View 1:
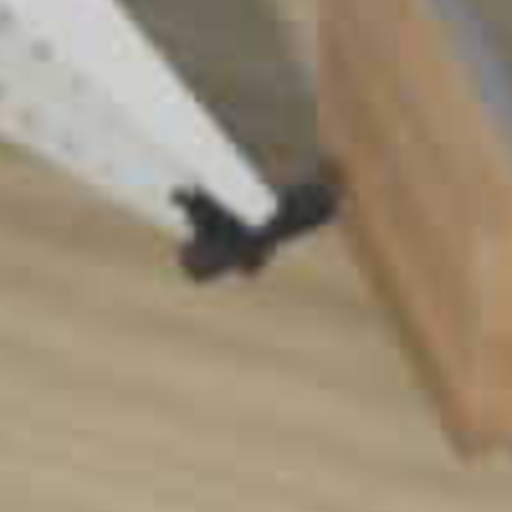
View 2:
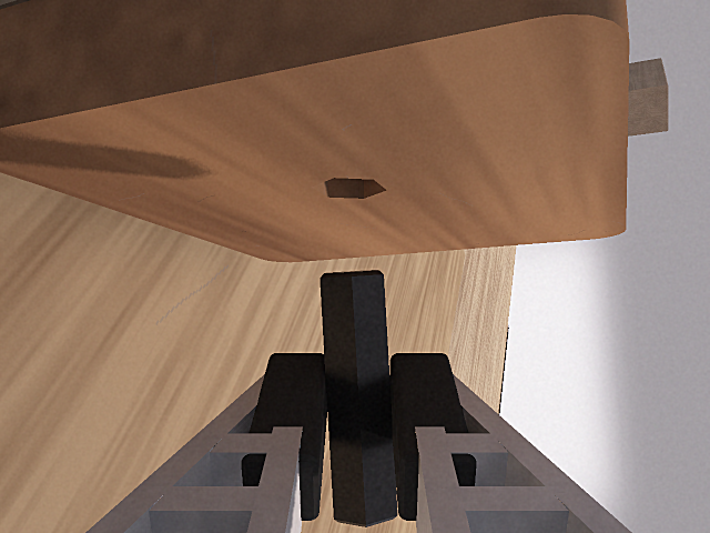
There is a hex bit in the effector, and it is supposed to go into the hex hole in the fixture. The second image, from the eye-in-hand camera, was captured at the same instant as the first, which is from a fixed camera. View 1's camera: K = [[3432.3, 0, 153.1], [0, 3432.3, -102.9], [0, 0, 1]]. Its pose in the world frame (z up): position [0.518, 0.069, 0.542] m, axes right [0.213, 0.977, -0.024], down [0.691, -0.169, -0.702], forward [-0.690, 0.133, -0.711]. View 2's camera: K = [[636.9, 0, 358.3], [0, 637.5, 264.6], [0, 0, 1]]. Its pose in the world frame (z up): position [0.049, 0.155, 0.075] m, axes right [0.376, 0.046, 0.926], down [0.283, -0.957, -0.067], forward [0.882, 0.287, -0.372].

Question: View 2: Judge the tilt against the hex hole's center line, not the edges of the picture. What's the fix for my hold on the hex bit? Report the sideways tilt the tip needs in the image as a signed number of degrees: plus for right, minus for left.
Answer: 3.4°
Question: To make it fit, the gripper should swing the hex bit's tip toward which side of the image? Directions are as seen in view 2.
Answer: Right
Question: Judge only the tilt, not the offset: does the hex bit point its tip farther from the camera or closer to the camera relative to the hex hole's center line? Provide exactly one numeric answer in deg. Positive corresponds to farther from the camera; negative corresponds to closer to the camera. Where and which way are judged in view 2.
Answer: -10.4
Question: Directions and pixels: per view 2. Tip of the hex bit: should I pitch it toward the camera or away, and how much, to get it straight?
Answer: Away, 10.4°
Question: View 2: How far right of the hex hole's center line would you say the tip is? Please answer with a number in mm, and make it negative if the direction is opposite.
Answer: 0.3
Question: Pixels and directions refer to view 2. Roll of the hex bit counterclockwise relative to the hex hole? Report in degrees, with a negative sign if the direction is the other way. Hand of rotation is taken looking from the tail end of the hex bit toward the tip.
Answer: -22.2
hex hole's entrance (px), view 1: [379, 182]
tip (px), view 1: [326, 197]
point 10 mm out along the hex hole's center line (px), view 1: [330, 196]
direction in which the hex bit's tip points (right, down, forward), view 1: [0.86, -0.38, 0.33]
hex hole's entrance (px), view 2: [349, 188]
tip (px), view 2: [351, 271]
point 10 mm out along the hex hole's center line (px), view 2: [349, 265]
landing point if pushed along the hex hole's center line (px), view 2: [351, 188]
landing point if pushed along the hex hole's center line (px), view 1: [380, 182]
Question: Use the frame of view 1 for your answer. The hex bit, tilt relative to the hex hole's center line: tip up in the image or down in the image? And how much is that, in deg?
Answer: 9.2° up
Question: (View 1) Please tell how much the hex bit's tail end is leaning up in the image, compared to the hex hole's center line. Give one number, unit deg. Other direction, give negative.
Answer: -9.2
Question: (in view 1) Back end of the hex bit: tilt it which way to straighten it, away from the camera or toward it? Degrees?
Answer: Away from the camera, 6.0°
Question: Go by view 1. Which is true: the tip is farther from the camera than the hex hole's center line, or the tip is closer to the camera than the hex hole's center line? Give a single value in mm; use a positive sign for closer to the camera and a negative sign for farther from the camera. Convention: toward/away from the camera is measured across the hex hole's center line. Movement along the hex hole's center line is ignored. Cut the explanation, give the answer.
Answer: 0.3
